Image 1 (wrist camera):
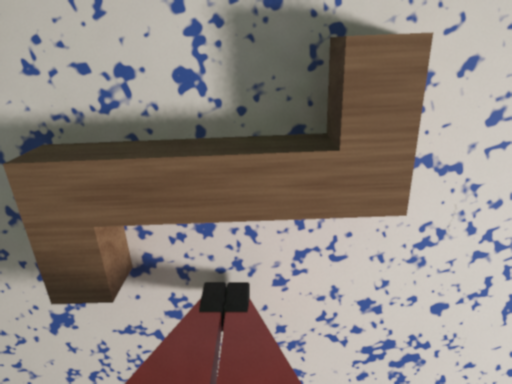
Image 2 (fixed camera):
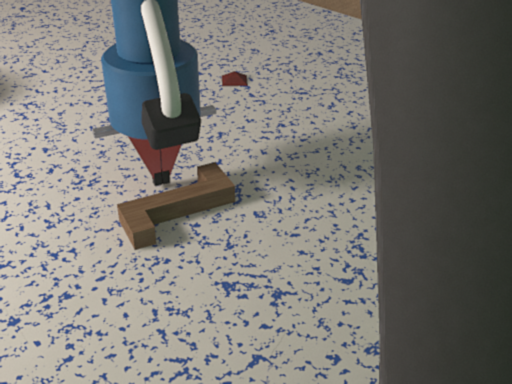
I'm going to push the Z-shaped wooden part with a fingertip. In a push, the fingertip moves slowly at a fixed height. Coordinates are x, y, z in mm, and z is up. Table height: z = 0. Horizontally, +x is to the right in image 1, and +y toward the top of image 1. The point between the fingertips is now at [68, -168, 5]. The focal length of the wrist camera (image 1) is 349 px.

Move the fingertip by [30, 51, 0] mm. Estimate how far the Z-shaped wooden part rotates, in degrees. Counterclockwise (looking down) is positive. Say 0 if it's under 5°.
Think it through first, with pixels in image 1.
The push goes from [227, 290] to [325, 146].
In image 1, it goes mostly up.
The center of mass is at [214, 178]. Projected to the push's height, it's at [216, 172].
The push's line passes right of the center of mass.
Pushing up, right of the center of mass, turns it counterclockwise.
Answer: 15
